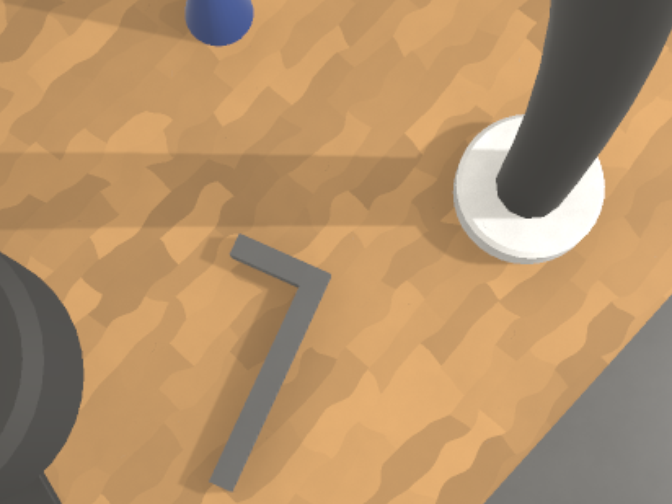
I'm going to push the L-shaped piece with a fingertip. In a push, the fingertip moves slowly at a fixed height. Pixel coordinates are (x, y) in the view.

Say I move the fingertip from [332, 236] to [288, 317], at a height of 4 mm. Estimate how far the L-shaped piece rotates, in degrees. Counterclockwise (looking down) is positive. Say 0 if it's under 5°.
0
